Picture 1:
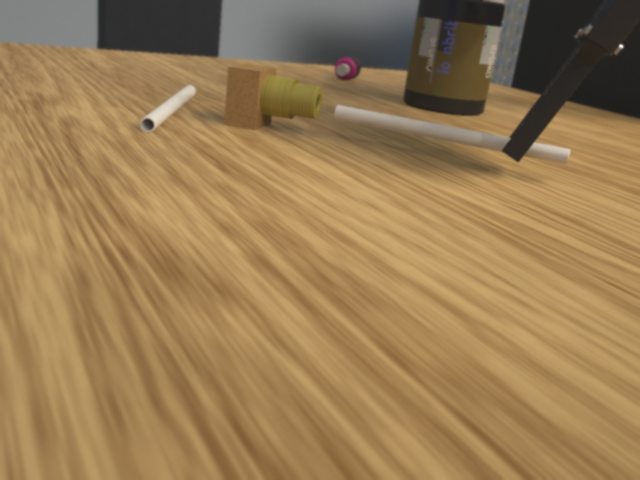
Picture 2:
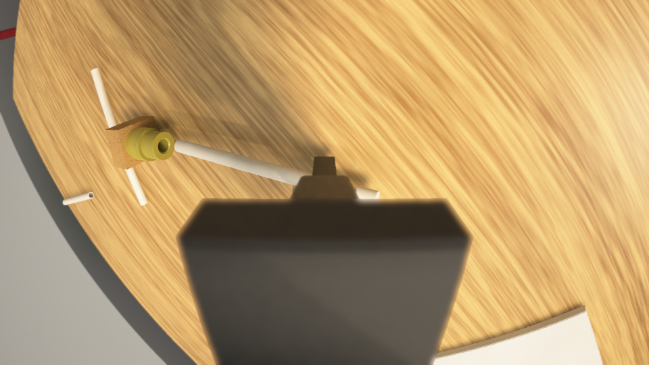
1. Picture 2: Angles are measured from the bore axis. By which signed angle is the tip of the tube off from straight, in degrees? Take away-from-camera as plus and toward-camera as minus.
-3°
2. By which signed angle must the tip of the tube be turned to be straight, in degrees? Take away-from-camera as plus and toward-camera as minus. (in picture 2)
+3°
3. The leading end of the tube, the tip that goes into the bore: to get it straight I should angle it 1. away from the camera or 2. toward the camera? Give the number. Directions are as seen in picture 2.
1
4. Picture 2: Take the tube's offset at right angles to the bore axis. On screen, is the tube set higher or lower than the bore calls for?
higher
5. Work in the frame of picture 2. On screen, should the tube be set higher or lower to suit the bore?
lower
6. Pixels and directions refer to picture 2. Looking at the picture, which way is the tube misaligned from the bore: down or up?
Up
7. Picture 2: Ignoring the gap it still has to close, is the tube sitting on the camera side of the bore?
No
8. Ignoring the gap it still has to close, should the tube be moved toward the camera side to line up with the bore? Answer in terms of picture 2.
Yes
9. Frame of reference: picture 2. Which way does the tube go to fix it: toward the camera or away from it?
Toward the camera, 2.8 mm.
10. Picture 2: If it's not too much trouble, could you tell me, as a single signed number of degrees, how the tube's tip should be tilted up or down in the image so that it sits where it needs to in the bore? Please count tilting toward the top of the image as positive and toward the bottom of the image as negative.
-6°
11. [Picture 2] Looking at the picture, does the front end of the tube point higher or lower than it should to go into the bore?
higher
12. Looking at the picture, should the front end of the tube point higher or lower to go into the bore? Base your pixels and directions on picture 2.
lower
